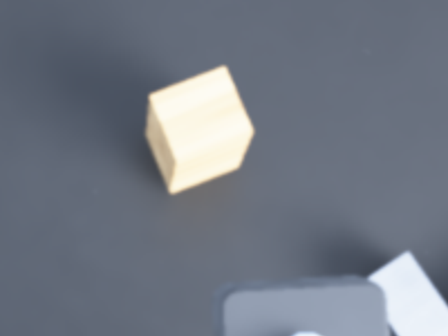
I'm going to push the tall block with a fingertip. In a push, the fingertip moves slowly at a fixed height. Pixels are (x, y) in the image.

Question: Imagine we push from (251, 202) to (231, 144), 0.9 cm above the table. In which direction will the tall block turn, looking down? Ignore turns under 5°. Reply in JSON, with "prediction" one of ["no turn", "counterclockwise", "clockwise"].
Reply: {"prediction": "counterclockwise"}
